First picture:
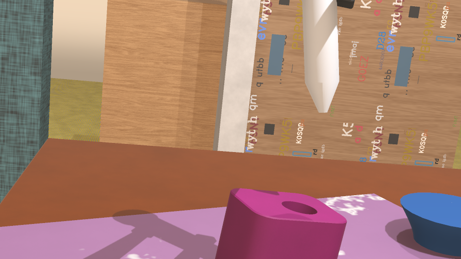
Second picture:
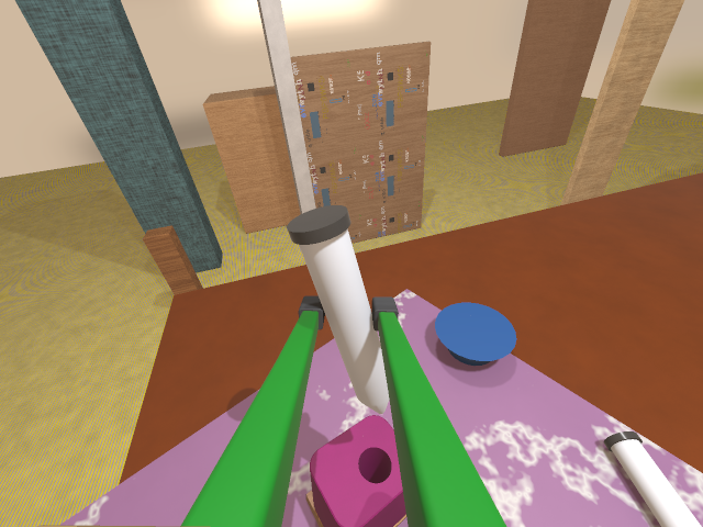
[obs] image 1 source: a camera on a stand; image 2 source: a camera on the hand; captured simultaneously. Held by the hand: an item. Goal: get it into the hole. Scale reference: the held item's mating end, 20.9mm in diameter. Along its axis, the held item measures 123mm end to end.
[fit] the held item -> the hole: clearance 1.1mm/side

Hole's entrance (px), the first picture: (299, 207)
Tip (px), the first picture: (323, 112)
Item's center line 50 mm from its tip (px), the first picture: (320, 30)
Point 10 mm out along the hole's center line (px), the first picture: (303, 192)
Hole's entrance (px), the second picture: (375, 464)
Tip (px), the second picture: (381, 409)
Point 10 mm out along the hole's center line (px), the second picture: (375, 457)
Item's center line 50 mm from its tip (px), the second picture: (360, 349)
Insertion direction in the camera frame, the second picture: [-0.02, 0.85, 0.53]
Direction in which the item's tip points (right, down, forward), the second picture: [0.25, 0.84, 0.47]
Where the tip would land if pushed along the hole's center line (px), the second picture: (374, 463)
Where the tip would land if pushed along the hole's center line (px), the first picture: (299, 207)
